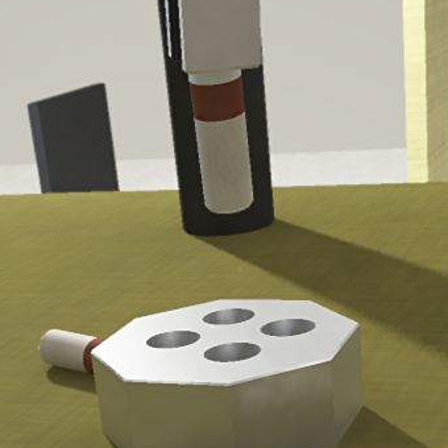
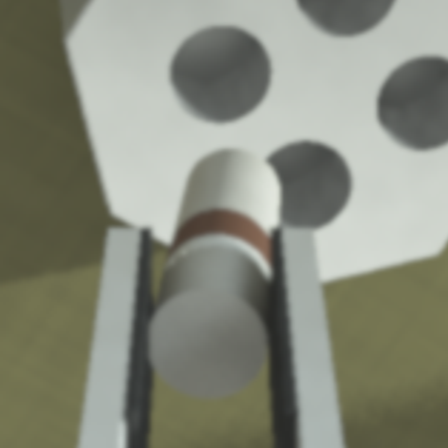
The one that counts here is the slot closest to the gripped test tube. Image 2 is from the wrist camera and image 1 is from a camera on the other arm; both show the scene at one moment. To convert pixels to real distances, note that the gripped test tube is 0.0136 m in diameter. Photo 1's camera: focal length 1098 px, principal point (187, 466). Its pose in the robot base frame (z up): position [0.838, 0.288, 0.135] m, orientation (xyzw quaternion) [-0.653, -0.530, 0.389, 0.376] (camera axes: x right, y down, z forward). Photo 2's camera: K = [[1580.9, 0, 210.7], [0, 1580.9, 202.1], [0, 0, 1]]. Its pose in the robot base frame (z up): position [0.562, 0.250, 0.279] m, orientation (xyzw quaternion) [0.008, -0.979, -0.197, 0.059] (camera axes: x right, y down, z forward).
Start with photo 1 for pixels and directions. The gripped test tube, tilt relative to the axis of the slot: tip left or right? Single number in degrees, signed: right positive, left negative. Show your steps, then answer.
Tip at (229, 204)
30 mm back along its center line: (217, 97)
If it were straight, that would be at (219, 92)
The difference has a component of 2.1 px left
At about 3.76 px/mm, that's 2.1 / 3.76 = 0.6 mm
Its back end leans asin(0.6 / 30) = 1° that way, so its tip points right
So: +1
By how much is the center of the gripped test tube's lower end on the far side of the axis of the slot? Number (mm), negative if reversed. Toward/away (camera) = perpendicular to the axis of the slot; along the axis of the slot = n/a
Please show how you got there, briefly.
Photo 1: tip at (229, 204), slot at (232, 352)
Photo 2: tip at (232, 190), slot at (220, 74)
Let g be the gap along the axis, d the offset away from photo 1's camera, and s the offset to the right in photo 1
s ≈ 3.3 mm
In photo 1 it looks 40.9 mm out along the axis: 0.95 g + 0.32 d = 40.9
In photo 2 it looks -4.3 mm across the axis (right is positive): 0.86 d - 0.51 s = -4.3
Solving: g = 44.1 mm, d = -3.0 mm
So: -3.0
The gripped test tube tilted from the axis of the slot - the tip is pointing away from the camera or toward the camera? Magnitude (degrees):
11 degrees away
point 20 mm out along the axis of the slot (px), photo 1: (225, 287)
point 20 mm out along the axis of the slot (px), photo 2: (235, 114)
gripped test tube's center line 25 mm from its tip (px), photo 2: (221, 255)
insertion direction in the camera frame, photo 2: [-0.11, -0.39, 0.92]
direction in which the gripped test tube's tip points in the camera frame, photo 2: [0.07, -0.34, 0.94]
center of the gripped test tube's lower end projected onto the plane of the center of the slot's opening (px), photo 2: (199, 91)
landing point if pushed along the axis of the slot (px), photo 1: (243, 354)
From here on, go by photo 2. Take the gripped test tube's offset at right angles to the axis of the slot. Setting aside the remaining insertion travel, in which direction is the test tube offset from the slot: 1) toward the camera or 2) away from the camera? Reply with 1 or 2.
2
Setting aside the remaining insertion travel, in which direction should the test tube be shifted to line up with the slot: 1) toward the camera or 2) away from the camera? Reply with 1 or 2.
1
